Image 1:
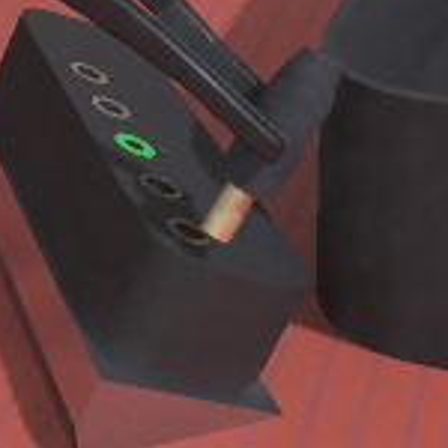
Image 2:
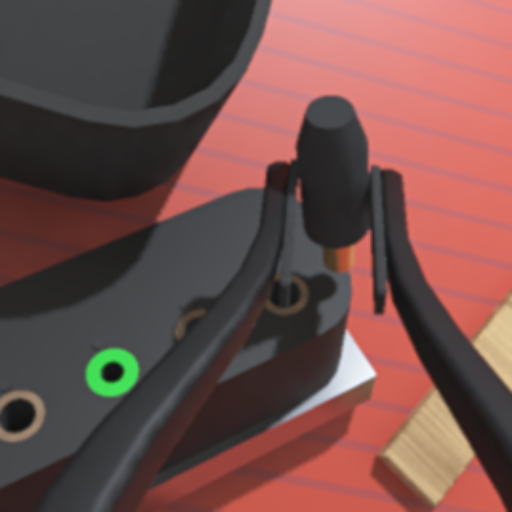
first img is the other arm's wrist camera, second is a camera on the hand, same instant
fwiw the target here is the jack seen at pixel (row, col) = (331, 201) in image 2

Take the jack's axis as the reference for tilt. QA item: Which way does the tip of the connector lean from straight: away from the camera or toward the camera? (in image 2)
The tip leans 4.9° toward the camera.

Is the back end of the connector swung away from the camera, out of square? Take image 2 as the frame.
Yes

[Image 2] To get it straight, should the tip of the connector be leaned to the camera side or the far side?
Lean it 4.9° to the far side.

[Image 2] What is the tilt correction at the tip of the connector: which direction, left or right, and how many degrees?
Left, 6.5°

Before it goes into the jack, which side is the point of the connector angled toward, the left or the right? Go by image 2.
It's angled toward the right.

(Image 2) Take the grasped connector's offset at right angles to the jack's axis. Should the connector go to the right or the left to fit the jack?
It should go to the left.

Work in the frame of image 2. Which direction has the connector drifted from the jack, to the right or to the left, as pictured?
It has drifted to the right.

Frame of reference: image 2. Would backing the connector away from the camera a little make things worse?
Yes

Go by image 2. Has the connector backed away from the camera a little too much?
Yes

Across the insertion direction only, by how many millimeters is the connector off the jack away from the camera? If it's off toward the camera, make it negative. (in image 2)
+12 mm
